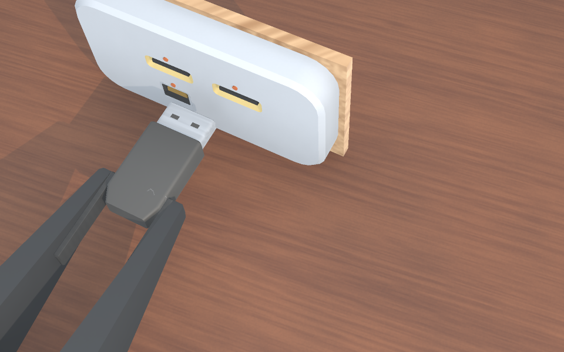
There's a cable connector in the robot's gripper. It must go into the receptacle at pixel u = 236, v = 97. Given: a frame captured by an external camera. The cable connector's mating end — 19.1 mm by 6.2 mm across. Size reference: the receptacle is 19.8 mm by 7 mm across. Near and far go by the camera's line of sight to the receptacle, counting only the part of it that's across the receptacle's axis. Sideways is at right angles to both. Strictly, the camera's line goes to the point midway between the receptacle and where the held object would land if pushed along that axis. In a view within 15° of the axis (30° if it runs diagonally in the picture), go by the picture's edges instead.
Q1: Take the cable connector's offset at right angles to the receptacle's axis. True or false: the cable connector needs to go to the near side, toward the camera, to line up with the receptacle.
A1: True

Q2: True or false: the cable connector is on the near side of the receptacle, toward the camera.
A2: False

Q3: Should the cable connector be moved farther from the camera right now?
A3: No

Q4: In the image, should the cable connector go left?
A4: No
